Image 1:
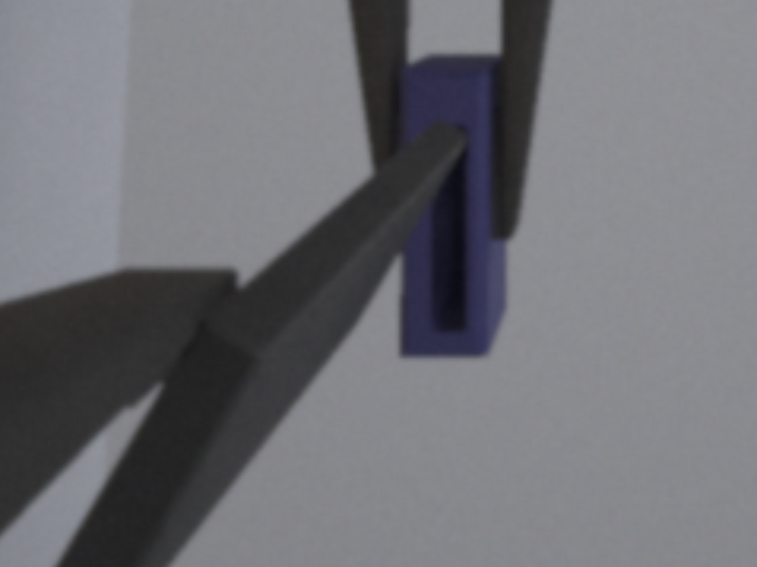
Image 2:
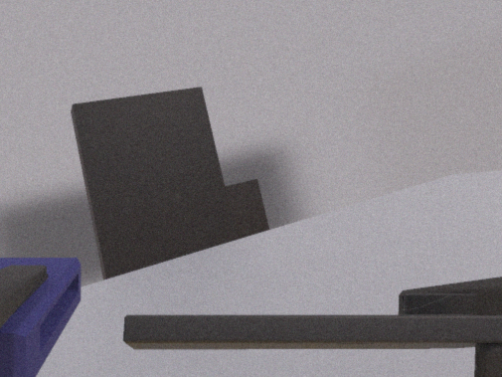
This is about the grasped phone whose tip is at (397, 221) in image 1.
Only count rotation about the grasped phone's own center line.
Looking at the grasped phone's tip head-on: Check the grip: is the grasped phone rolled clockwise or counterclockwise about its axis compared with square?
counterclockwise
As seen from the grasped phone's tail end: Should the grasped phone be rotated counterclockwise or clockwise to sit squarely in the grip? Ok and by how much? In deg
counterclockwise, 31°
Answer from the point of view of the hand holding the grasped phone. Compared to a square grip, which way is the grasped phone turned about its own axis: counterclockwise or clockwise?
clockwise
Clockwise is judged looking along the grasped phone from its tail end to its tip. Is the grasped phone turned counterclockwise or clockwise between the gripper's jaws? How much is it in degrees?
clockwise, 31°
